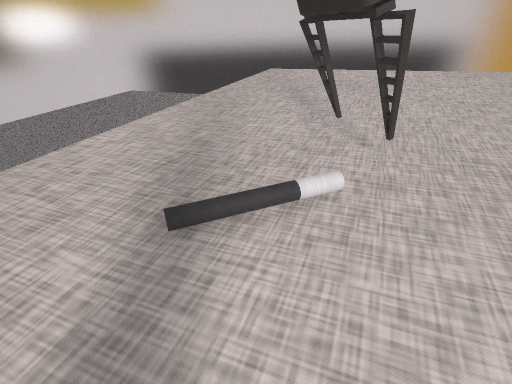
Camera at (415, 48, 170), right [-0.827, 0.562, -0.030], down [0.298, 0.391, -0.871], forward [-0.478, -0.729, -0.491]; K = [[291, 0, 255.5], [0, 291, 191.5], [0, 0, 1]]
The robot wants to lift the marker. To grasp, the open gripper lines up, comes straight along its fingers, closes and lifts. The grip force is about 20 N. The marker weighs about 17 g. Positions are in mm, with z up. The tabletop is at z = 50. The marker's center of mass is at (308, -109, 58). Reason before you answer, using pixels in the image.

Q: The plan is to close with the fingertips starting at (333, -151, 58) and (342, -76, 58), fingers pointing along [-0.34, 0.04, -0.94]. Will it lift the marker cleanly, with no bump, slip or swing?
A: Open fingertips: (206, 186) and (246, 236)
Their height above the table: 8 mm
Way in: clear.
The fingers overlap it by 9 mm from their tips.
Width at the pads: 15 mm
Once gripped, the pads press on it about 5° from head-on.
Weight: about 17 g
Center of mass: (261, 198)
The pads can hold that.
Answer: Yes.
